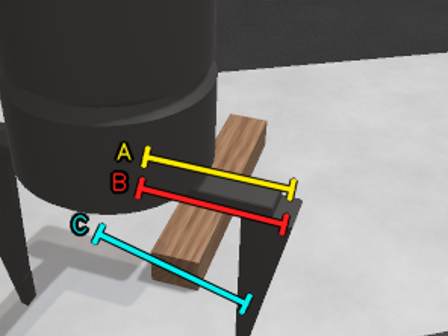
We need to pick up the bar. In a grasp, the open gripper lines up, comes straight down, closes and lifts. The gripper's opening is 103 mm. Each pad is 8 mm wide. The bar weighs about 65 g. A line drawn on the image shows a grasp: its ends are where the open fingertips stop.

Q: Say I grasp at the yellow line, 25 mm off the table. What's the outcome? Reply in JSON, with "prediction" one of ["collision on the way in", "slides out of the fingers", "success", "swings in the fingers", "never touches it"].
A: {"prediction": "never touches it"}
